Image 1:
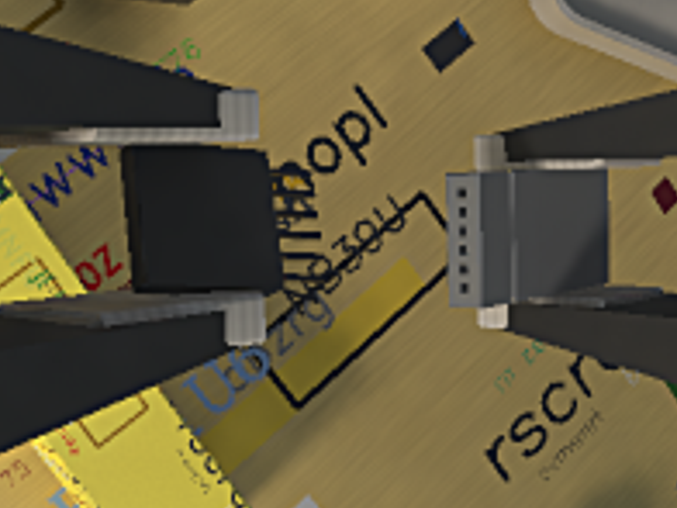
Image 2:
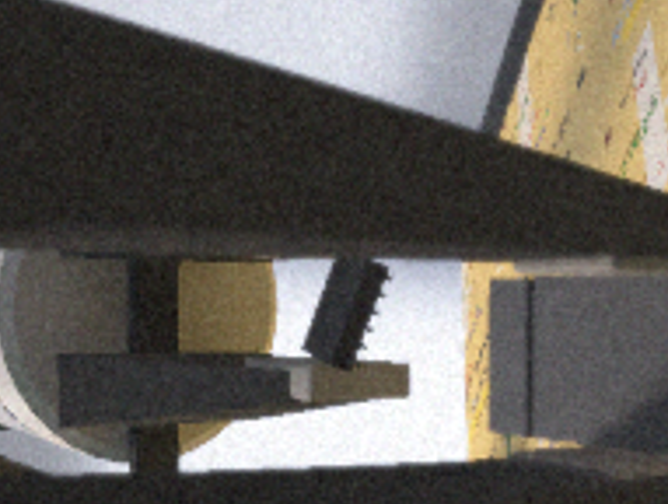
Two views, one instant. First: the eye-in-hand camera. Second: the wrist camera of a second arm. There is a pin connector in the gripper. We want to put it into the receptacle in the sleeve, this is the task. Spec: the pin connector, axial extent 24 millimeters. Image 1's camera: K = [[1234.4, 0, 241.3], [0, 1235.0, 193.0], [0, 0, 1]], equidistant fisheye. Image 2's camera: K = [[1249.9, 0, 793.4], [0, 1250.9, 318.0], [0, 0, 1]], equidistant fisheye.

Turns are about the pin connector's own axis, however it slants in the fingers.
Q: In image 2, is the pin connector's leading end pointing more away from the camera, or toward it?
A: toward
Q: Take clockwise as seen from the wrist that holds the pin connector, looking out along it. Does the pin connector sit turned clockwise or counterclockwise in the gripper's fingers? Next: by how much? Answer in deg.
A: 19° counterclockwise
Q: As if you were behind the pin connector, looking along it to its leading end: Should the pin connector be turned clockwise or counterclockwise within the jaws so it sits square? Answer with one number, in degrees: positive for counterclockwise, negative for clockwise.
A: -19
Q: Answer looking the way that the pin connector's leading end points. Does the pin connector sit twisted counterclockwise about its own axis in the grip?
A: yes
